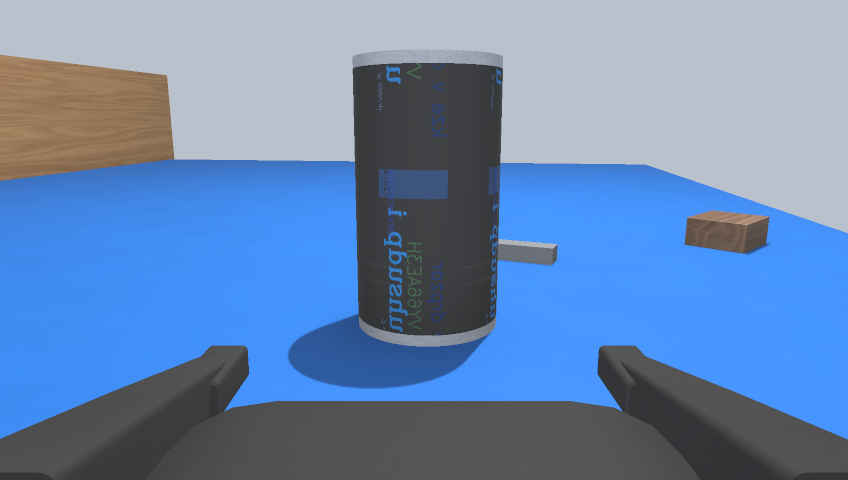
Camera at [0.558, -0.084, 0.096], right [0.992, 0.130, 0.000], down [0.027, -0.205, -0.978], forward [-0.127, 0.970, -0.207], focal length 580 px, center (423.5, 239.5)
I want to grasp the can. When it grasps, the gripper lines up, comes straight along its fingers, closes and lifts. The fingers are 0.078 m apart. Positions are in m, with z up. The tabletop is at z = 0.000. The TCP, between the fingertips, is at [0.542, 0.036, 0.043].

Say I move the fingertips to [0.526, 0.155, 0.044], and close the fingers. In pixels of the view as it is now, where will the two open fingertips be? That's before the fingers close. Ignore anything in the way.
[330, 243] and [514, 243]

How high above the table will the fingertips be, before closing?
0.044 m

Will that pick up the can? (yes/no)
no

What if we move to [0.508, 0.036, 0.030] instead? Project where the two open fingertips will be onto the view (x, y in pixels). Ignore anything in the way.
[117, 405] and [448, 405]

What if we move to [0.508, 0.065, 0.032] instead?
[180, 348] and [454, 348]

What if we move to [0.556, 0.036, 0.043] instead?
[309, 364] and [663, 364]

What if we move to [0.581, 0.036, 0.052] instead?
[423, 330] and [791, 330]
